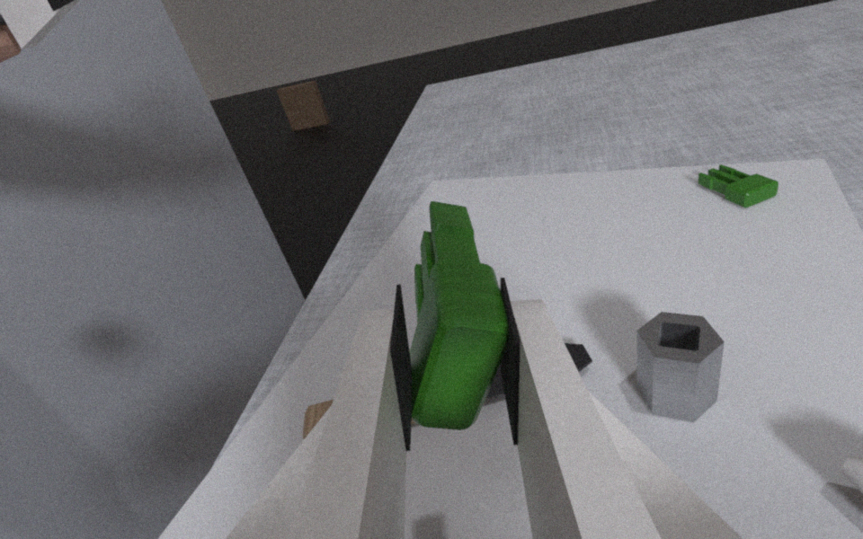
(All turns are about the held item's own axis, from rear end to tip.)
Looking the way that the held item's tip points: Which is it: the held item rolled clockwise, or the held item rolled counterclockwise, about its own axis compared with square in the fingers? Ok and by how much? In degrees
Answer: 17° clockwise

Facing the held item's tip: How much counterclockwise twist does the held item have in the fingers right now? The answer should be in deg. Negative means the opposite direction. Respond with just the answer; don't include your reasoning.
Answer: +17

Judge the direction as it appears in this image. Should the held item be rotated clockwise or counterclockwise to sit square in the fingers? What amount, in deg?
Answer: 17° counterclockwise

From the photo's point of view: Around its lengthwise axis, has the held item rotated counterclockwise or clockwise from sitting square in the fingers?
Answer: clockwise
